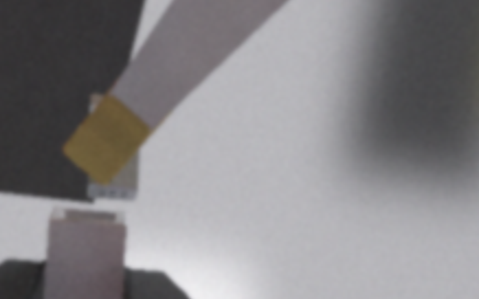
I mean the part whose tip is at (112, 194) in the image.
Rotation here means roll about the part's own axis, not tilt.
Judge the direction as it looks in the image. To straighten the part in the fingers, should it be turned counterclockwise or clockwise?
counterclockwise
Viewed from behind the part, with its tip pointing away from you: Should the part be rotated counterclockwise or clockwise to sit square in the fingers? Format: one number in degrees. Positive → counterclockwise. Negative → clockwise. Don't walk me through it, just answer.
-32
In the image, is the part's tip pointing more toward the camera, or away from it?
toward
